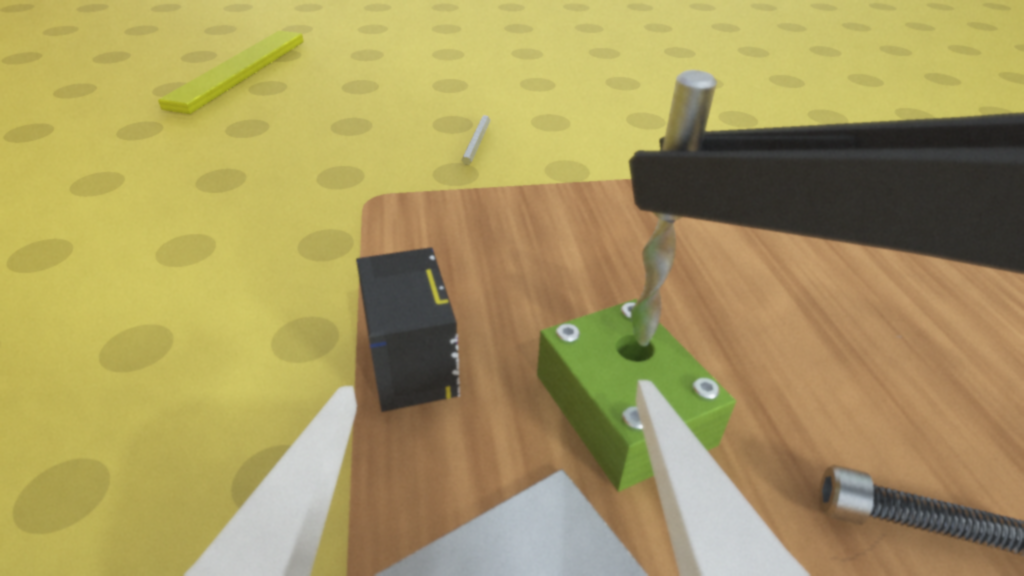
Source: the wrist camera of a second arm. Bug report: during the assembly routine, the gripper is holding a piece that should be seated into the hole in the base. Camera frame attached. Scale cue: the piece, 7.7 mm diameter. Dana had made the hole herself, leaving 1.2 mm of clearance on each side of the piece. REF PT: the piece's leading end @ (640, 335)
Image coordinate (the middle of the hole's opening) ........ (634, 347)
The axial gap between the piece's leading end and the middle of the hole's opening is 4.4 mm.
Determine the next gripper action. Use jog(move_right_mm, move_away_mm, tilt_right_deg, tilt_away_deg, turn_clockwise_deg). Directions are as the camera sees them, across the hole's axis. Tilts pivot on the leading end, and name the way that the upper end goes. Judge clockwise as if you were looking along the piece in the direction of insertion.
jog(-0.9, -0.1, 0, 0, 0)
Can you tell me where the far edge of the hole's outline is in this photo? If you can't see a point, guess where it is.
(637, 334)
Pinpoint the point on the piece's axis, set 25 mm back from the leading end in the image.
(657, 260)
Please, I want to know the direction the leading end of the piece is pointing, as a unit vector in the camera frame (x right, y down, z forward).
[-0.02, 0.77, 0.64]
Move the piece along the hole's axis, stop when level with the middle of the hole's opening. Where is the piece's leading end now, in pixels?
(638, 347)
